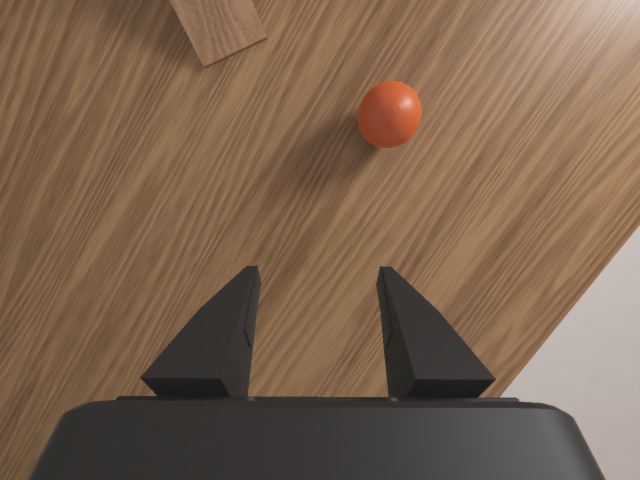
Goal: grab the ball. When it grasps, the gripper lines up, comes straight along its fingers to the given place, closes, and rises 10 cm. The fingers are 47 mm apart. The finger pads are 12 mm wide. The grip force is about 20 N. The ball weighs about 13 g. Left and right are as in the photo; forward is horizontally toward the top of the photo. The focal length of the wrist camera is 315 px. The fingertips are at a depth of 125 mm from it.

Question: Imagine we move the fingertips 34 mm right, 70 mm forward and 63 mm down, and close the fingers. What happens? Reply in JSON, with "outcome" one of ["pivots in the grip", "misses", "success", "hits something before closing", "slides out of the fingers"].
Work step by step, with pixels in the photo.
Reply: Open fingertips: [338, 121] and [423, 121]
Their height above the table: 21 mm
Way in: clear.
The fingers overlap it by 13 mm from their tips.
Width at the pads: 32 mm
Once gripped, the pads press on it about 15° from head-on.
Weight: about 13 g
Center of mass: [388, 115]
The pads can hold that.
Answer: {"outcome": "success"}
